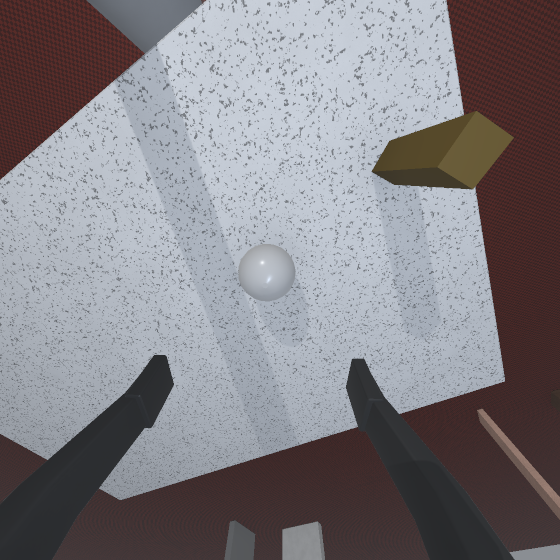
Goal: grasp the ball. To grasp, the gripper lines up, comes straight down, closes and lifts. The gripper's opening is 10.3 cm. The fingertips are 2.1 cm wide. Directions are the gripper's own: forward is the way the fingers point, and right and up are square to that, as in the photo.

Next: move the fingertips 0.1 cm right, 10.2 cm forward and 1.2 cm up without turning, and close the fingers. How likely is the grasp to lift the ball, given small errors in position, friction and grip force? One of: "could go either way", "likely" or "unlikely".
could go either way
